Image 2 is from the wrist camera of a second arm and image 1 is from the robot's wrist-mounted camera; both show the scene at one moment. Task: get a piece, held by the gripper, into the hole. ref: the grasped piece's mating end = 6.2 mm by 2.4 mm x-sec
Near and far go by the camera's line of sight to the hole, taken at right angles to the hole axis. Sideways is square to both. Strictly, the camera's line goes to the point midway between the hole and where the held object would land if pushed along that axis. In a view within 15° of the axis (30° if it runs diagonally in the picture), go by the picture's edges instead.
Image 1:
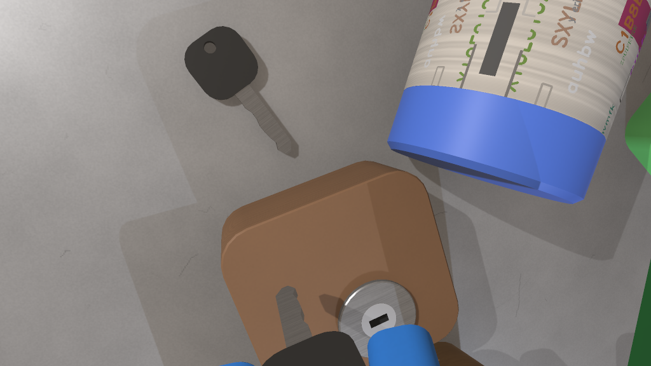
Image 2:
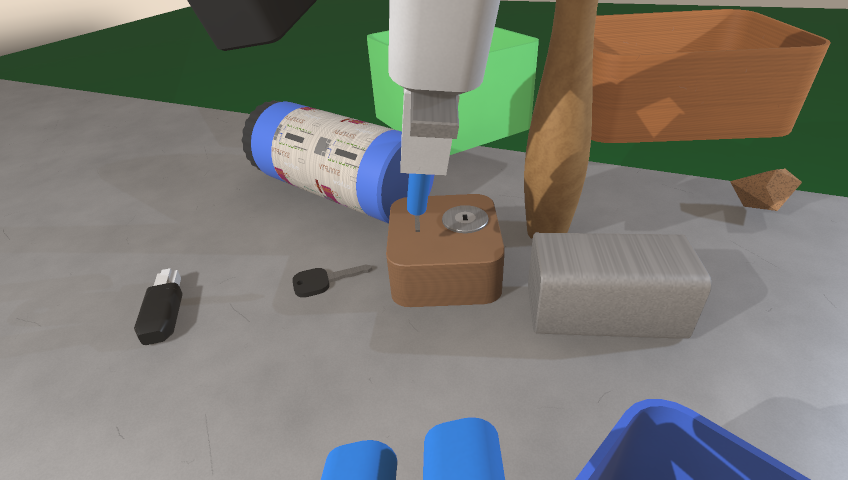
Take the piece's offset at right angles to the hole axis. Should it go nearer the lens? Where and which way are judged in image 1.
No

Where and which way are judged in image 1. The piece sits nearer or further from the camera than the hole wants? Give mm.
Nearer, 31.0 mm.

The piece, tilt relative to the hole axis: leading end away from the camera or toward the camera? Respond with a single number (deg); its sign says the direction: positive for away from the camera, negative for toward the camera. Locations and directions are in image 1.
-1

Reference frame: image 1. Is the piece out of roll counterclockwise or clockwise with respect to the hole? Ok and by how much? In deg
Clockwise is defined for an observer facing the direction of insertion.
0°

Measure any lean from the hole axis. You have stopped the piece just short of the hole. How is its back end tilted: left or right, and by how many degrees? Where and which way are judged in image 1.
Left, 2°

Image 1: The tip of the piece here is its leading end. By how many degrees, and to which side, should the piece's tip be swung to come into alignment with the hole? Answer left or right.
2 degrees, left
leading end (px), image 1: (286, 290)
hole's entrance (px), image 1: (378, 320)
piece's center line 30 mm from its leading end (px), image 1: (304, 355)
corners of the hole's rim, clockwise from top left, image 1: (368, 321), (386, 313), (389, 320), (371, 328)
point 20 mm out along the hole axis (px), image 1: (405, 355)
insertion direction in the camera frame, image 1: [-0.24, -0.16, 0.96]
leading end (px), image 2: (417, 231)
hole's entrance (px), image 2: (465, 217)
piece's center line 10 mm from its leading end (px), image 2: (417, 215)
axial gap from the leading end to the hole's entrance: 8.9 mm
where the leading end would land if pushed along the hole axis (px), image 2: (418, 244)
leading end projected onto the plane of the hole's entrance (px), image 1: (281, 278)

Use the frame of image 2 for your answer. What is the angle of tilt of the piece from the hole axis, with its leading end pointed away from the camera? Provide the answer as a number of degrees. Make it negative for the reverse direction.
2
